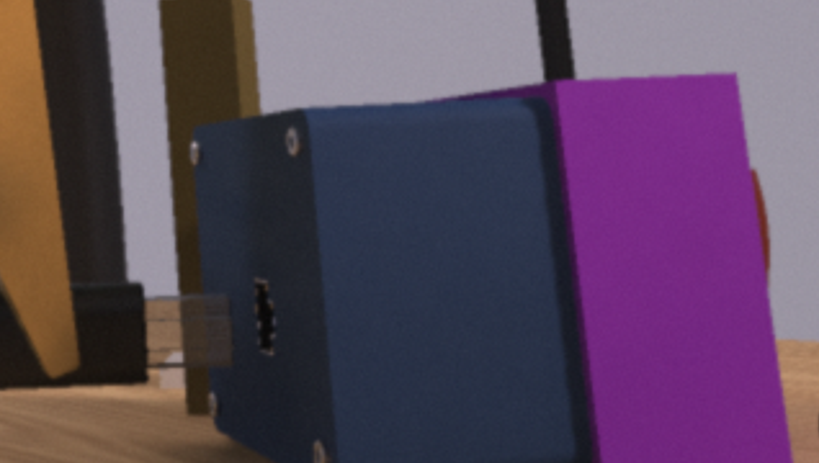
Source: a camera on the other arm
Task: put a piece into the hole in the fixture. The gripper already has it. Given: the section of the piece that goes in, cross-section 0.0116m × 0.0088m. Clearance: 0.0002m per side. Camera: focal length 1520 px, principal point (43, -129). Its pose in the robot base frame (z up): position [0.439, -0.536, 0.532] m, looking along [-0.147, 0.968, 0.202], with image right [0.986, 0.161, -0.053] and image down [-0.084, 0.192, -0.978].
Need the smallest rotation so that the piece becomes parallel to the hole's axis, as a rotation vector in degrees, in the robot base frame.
[0, -1, 11]
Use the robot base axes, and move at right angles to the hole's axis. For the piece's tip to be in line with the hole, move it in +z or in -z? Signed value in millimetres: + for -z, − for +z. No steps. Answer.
-1.4
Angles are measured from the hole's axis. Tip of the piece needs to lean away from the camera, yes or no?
Yes
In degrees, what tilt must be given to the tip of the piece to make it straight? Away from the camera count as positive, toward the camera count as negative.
+11°
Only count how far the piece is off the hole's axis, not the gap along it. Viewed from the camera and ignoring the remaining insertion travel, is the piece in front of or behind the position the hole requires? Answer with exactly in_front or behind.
in_front
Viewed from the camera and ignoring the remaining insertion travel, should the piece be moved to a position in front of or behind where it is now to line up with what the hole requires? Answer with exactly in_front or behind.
behind
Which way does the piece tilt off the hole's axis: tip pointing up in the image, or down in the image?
Down
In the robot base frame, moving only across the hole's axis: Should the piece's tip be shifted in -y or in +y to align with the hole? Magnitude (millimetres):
+y, 3.5 mm
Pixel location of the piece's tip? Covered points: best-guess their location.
(230, 329)
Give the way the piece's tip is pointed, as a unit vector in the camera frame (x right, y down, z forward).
[1.00, -0.05, -0.03]
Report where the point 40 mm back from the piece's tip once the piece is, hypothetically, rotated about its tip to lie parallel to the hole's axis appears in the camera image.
(7, 345)
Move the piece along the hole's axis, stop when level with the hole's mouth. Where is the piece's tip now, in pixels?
(270, 326)
